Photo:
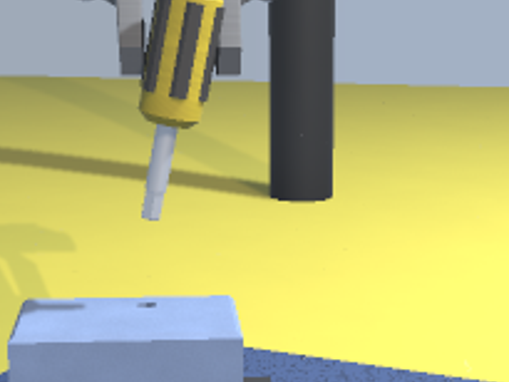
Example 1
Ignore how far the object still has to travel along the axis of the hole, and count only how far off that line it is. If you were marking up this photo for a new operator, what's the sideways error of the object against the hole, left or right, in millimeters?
Right, 1.9 mm

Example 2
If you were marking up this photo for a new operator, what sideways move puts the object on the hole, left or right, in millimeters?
Left, 1.9 mm

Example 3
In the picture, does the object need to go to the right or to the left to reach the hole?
It needs to go to the left.

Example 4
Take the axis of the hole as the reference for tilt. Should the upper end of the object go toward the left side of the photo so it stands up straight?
Yes

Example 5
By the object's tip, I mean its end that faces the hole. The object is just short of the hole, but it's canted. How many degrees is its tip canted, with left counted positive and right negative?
+11°
